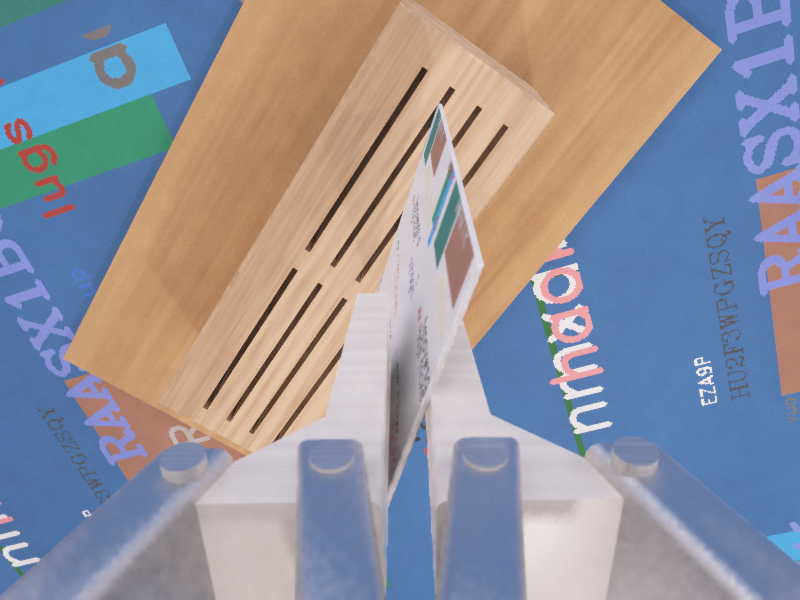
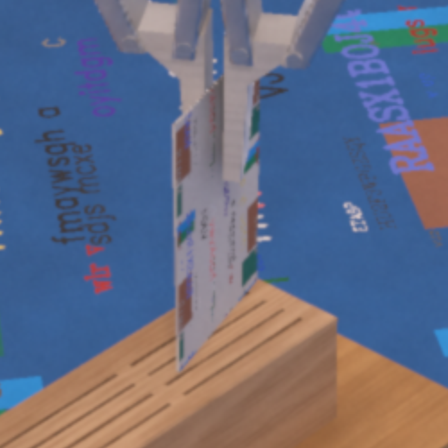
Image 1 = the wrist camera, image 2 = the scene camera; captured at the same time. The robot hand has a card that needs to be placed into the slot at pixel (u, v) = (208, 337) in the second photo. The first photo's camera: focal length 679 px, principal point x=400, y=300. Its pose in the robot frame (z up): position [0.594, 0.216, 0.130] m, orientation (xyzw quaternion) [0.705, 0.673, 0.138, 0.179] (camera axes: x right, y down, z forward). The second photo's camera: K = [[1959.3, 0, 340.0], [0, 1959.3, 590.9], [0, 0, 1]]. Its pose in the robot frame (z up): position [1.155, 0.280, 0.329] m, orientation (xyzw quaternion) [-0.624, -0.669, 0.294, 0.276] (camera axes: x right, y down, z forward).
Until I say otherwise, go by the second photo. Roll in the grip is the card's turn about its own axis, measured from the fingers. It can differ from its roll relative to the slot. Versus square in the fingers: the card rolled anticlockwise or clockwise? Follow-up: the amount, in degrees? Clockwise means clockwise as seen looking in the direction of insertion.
clockwise, 18°

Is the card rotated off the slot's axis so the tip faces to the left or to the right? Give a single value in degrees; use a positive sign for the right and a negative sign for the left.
-2

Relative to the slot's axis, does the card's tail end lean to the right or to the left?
right

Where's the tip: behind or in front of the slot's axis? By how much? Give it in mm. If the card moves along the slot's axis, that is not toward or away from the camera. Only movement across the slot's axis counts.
in front, 5.8 mm

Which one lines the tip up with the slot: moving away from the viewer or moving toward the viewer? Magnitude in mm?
away, 5.8 mm

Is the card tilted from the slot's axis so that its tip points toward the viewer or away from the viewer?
away

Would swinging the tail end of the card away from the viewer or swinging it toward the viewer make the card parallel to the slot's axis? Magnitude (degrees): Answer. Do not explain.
away, 2°

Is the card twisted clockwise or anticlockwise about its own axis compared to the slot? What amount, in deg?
anticlockwise, 17°

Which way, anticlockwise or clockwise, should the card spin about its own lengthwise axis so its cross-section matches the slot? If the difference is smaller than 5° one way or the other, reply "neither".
clockwise

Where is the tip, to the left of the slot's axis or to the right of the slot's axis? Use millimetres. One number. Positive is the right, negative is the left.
3.1
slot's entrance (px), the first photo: x=388, y=182
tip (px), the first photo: x=404, y=213
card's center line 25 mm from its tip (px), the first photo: x=405, y=255
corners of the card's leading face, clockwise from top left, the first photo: x=436, y=108, x=440, y=110, x=376, y=304, x=373, y=303
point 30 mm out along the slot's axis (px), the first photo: x=380, y=223
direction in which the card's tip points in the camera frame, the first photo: [0.00, -0.46, 0.89]
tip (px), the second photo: x=217, y=325
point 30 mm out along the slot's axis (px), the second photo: x=204, y=257
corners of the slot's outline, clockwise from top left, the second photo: x=148, y=373, x=262, y=300, x=266, y=302, x=151, y=375
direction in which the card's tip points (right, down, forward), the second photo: [-0.04, 0.71, 0.70]
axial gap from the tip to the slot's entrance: 8.3 mm
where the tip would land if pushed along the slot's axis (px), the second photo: x=218, y=347
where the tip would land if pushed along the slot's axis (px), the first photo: x=405, y=202
